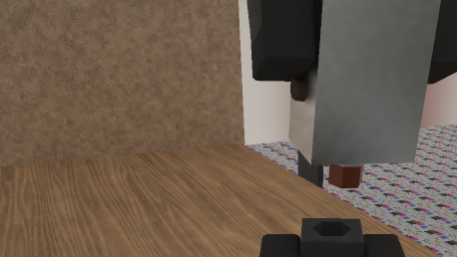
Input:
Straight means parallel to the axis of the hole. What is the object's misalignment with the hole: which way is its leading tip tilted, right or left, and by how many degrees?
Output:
Left, 4 degrees

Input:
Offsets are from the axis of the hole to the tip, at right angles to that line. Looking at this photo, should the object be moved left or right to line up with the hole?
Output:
It should be moved left.

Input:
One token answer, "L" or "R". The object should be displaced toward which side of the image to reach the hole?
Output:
L

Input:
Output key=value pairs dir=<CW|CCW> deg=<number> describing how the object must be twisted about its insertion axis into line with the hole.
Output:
dir=CW deg=16

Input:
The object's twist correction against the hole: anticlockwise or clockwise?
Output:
The twist correction is clockwise.

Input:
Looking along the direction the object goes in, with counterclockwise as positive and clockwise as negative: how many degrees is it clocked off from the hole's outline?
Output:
16°
